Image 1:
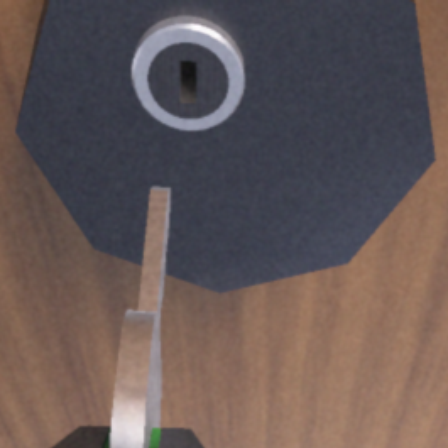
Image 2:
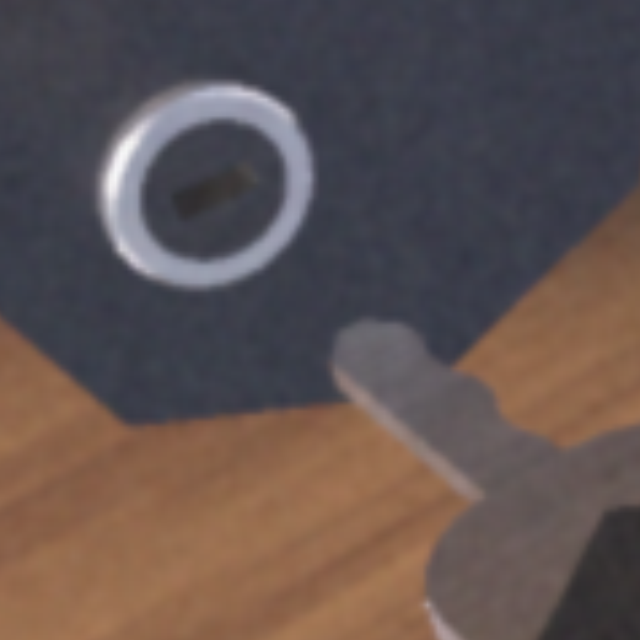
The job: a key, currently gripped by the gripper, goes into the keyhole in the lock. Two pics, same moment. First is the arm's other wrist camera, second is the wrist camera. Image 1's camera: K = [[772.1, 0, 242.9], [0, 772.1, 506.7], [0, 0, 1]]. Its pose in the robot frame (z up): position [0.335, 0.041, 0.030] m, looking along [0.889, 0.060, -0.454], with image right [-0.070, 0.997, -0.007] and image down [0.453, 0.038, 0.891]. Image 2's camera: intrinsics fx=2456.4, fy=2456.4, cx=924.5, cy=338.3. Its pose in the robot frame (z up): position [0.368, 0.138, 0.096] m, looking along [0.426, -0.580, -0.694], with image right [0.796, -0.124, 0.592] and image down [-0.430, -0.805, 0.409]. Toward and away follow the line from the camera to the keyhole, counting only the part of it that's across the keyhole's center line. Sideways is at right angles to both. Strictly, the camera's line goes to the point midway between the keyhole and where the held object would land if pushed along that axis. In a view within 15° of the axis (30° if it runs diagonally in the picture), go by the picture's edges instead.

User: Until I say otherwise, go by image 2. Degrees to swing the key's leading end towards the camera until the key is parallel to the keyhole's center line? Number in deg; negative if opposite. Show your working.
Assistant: Leading end at (354, 338)
30 mm back along its center line: (567, 515)
If it were straight, that would be at (546, 520)
The difference has a component of 12.2 px away from the camera
At about 10.99 px/mm, that's 12.2 / 10.99 = 1.1 mm
Its tail end leans asin(1.1 / 30) = 2° that way, so its leading end points towards the camera
So: -2
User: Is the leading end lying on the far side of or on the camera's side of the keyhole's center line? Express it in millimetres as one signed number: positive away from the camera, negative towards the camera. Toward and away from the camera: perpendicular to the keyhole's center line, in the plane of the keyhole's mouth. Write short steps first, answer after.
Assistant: Image 2: leading end at (354, 338), keyhole at (214, 191)
Image 1: leading end at (161, 192), keyhole at (188, 82)
Let g be the gap along the axis, d the offset away from image 2's camera, and s the offset downward in image 2
s ≈ 0.9 mm
In image 2 it looks 15.0 mm out along the axis: 0.52 g + 0.85 d = 15.0
In image 1 it looks -2.8 mm across the axis (right is positive): -0.89 d - 0.45 s = -2.8
Solving: g = 24.4 mm, d = 2.7 mm
So: 2.7
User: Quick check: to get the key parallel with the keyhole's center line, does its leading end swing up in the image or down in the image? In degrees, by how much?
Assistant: Up, 2 deg
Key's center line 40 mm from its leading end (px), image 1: (137, 440)
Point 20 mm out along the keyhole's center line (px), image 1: (182, 171)
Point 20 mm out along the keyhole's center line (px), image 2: (317, 287)
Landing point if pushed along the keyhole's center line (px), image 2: (228, 218)
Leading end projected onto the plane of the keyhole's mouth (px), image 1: (170, 83)
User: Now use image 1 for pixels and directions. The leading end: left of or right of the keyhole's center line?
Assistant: Left
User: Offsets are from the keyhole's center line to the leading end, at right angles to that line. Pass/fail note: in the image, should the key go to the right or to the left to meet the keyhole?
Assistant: To the right
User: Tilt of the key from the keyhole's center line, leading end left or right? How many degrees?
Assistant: Right, 1 deg
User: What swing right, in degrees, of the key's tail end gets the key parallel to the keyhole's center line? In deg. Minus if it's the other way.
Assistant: 1
